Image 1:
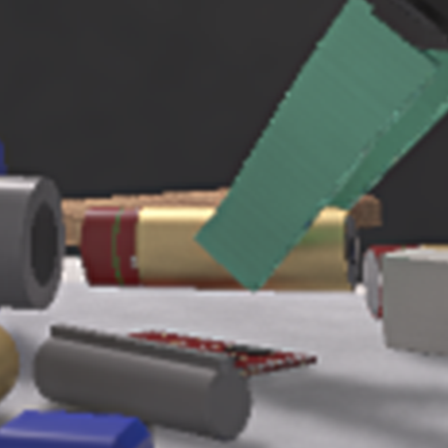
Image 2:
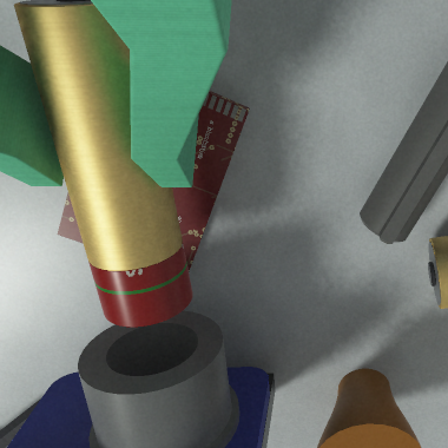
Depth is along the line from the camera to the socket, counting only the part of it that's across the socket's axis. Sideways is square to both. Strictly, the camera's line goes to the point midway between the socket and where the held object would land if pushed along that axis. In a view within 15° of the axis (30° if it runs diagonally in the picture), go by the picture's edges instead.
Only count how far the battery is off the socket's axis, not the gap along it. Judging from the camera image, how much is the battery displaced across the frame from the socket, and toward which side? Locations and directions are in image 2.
1.2 mm toward the right

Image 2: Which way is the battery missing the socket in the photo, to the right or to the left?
It's missing it to the right.

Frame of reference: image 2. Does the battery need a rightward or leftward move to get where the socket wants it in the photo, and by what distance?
Leftward, 1.2 mm

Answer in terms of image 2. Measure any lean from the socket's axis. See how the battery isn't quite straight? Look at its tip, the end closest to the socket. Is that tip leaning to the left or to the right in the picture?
Right

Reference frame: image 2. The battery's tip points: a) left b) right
b

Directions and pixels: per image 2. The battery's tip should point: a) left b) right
a
